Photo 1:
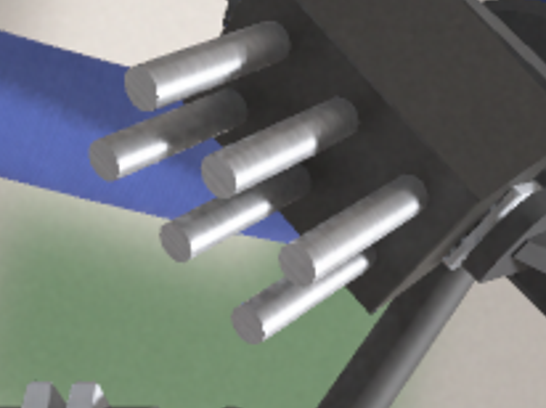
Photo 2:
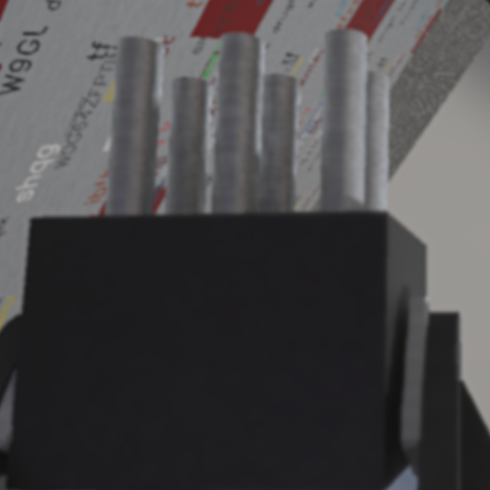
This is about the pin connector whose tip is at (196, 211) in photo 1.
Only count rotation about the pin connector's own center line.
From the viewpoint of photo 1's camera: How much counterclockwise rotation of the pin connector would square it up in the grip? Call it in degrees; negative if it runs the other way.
+4.1

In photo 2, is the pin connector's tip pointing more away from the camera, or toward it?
away

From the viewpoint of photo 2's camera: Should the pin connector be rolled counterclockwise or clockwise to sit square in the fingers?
clockwise

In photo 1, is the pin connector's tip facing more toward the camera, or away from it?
toward
